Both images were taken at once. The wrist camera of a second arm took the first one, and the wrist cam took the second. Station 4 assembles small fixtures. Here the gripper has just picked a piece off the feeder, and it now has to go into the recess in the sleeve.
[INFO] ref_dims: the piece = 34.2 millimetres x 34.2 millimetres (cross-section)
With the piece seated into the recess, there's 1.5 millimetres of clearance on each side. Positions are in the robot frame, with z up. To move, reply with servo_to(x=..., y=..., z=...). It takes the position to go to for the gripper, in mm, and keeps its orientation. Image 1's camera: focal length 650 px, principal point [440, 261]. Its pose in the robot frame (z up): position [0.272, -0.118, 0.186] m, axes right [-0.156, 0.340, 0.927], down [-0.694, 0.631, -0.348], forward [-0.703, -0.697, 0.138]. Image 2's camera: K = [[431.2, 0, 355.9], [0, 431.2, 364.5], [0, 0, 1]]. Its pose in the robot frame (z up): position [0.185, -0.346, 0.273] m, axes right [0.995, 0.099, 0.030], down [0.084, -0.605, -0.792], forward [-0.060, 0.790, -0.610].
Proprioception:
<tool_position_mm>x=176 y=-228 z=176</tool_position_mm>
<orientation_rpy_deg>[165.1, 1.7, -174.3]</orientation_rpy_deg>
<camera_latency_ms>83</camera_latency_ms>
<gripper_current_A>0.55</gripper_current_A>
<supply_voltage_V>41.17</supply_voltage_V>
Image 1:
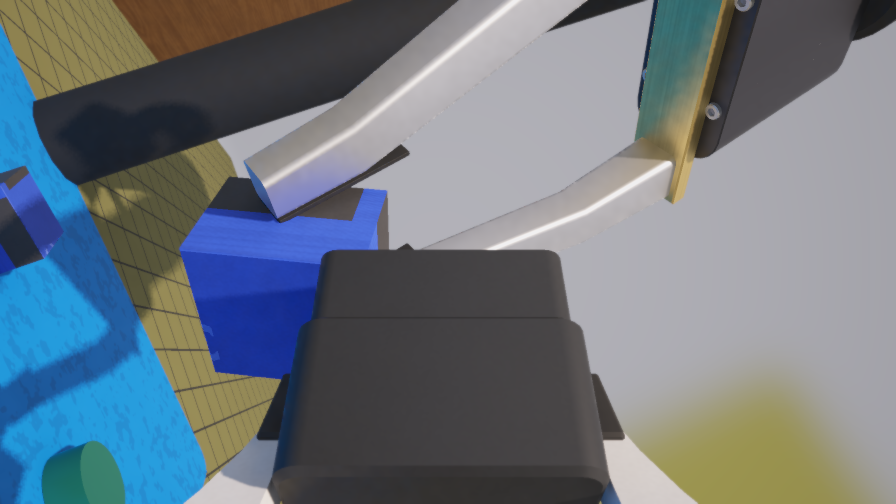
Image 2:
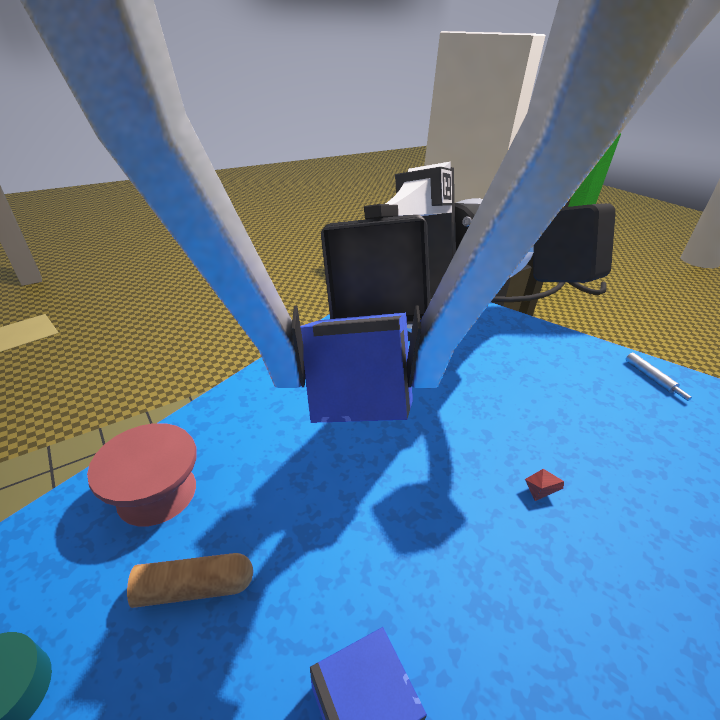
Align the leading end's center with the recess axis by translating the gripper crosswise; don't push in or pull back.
servo_to(x=178, y=-217, z=206)
